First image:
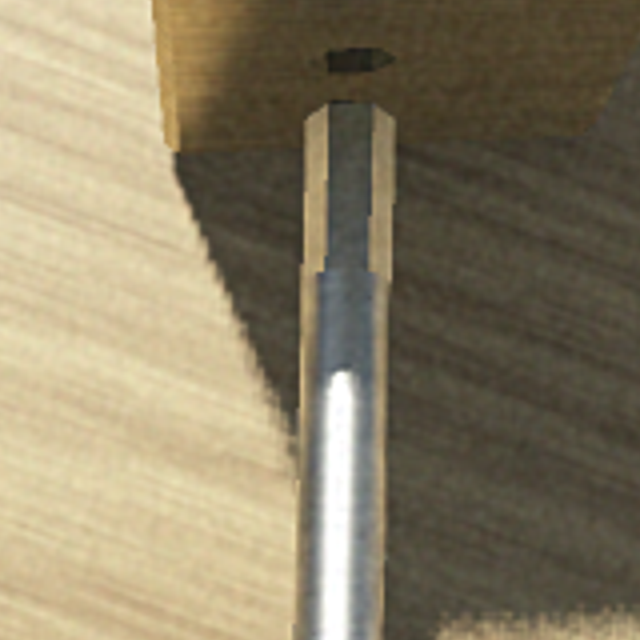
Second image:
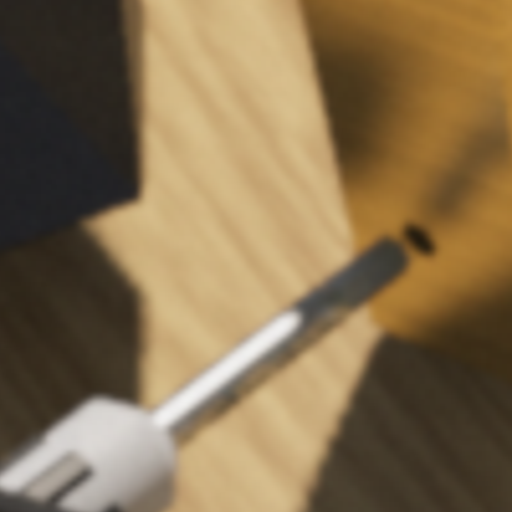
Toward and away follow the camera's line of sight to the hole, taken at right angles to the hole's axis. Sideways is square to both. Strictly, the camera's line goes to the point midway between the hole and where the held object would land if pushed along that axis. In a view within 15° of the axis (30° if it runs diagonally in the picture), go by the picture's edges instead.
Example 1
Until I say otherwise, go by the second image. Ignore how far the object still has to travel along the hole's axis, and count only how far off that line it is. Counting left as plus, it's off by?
1 mm
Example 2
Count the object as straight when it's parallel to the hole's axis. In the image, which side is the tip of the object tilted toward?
Right
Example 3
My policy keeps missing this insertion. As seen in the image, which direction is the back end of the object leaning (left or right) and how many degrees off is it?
Left, 7 degrees
